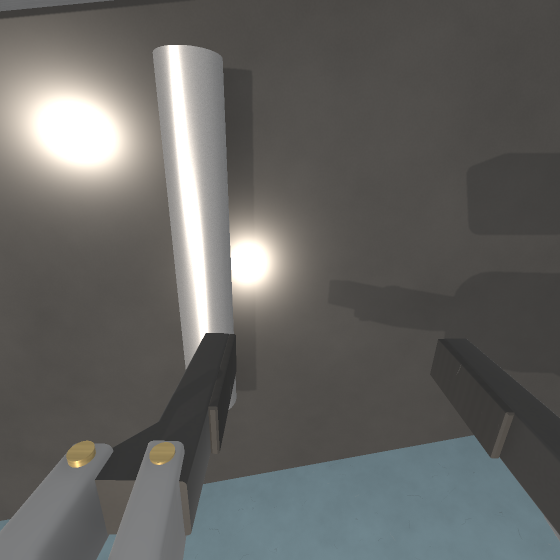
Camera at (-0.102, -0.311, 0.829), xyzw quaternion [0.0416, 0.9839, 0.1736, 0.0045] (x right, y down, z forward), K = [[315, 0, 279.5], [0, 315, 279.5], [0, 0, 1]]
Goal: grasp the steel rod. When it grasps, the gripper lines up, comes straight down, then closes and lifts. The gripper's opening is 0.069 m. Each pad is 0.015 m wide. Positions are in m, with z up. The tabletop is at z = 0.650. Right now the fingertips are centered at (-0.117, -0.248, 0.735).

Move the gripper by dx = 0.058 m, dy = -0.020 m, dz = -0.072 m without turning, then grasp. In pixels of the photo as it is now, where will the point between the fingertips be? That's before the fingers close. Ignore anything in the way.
(206, 257)

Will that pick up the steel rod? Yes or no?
Yes
